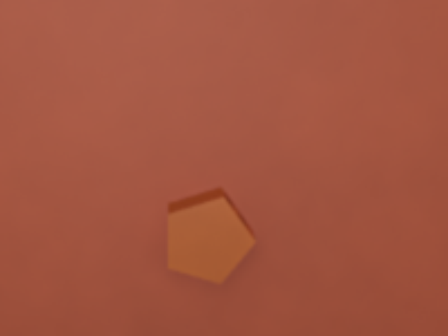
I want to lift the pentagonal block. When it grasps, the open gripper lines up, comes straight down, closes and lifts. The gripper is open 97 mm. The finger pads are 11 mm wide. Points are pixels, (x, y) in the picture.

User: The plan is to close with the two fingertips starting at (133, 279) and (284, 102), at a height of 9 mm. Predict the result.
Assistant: It slips out as the fingers close.
